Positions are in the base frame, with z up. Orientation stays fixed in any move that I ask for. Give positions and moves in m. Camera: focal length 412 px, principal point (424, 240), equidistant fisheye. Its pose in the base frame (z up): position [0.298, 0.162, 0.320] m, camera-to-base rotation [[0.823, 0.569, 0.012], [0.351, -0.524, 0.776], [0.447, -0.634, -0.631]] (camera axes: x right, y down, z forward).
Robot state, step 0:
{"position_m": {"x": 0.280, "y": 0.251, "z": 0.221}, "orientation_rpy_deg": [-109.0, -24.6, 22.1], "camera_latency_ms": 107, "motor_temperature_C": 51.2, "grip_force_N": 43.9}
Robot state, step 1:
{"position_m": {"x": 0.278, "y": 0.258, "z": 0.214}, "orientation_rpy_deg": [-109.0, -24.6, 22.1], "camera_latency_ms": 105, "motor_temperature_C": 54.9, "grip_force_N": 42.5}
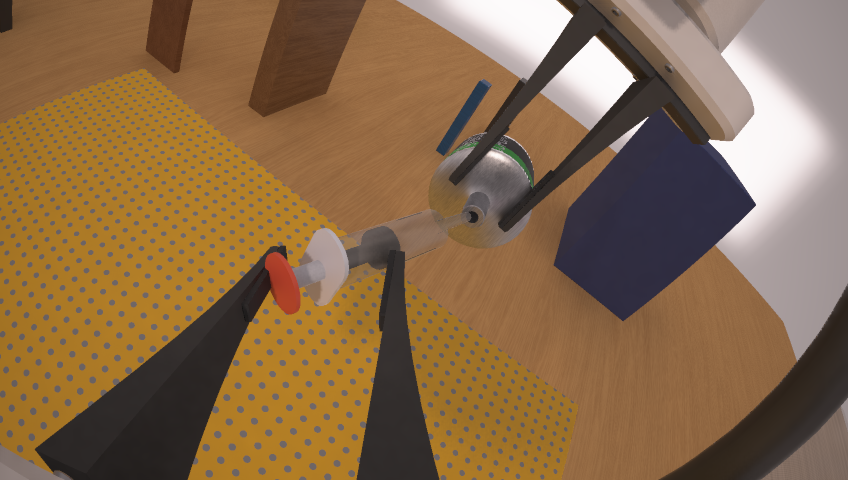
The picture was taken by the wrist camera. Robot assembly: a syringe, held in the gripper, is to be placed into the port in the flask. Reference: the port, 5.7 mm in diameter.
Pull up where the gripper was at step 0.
{"x": 0.280, "y": 0.251, "z": 0.221}
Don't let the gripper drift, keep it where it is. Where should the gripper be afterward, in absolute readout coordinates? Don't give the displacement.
{"x": 0.278, "y": 0.258, "z": 0.214}
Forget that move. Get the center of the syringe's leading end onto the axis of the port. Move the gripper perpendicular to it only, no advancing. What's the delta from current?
{"x": 0.002, "y": 0.000, "z": 0.000}
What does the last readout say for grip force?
42.5 N
